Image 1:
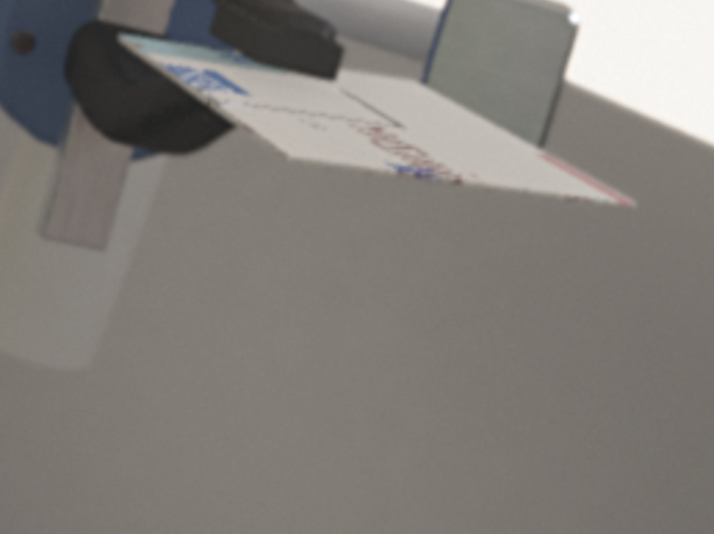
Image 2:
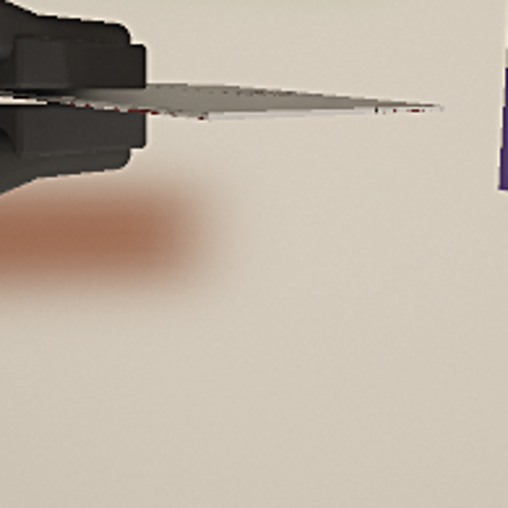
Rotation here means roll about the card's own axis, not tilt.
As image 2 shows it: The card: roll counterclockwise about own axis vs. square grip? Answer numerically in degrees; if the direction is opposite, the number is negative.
-5
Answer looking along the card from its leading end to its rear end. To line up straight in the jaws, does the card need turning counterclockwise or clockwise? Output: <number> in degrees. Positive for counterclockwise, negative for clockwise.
-5
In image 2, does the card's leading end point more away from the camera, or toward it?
away
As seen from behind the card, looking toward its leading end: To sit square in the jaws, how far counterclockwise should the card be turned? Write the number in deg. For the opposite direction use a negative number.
5
